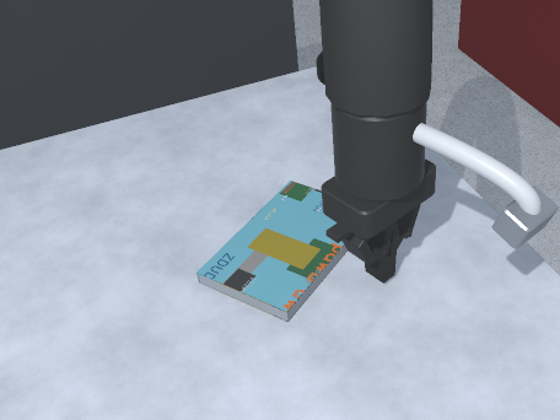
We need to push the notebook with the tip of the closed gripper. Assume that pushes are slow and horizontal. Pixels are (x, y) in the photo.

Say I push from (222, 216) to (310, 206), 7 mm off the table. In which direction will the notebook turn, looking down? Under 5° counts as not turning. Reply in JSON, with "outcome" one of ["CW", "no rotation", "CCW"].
{"outcome": "CW"}
